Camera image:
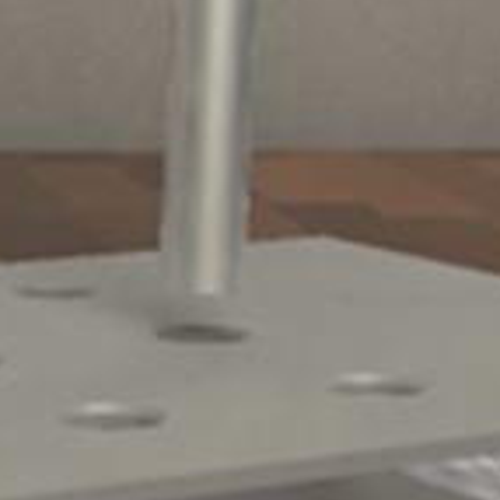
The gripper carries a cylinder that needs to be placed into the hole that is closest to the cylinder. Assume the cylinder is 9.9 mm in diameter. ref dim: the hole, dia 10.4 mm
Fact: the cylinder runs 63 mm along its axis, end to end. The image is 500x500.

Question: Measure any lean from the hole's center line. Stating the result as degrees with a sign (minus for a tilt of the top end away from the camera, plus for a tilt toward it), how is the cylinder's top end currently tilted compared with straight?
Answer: -8°
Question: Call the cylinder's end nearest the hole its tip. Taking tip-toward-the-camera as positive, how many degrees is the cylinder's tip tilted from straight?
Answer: 8 degrees
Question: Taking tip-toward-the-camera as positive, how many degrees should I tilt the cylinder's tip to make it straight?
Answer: -8 degrees
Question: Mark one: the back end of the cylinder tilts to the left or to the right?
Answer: right
